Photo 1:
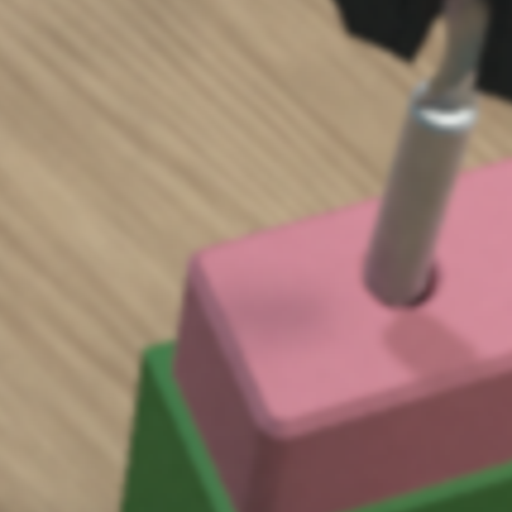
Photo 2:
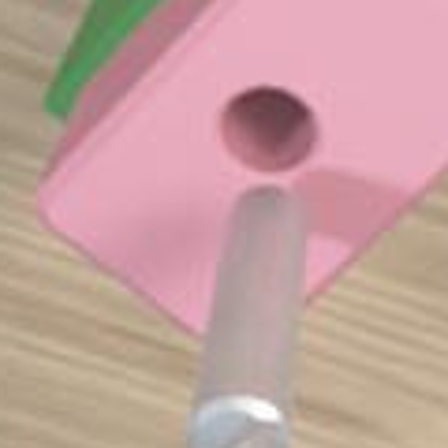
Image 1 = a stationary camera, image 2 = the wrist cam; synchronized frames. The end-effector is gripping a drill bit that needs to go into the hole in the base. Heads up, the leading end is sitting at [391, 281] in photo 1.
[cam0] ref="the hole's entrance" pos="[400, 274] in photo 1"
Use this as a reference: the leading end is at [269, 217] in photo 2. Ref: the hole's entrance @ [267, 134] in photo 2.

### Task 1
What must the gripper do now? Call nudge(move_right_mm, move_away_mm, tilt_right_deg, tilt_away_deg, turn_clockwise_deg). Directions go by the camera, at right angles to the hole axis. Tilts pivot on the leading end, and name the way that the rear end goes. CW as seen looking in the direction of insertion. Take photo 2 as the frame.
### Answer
nudge(-1.7, -4.8, -2, 2, 0)
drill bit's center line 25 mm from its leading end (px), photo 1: [429, 153]
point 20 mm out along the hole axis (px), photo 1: [421, 174]
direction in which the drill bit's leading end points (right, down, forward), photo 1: [-0.11, 0.51, 0.86]
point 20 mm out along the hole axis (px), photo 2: [241, 247]
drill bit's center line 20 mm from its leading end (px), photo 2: [252, 337]
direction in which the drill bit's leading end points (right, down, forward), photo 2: [-0.04, -0.49, 0.87]
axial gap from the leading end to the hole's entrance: 6.0 mm
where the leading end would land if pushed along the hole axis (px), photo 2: [275, 185]
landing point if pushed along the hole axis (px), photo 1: [385, 309]
